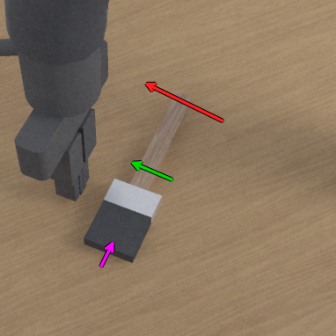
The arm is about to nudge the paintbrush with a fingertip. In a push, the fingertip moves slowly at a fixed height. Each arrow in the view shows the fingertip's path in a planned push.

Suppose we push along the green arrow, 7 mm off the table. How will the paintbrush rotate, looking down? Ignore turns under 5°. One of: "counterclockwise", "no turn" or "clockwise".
counterclockwise
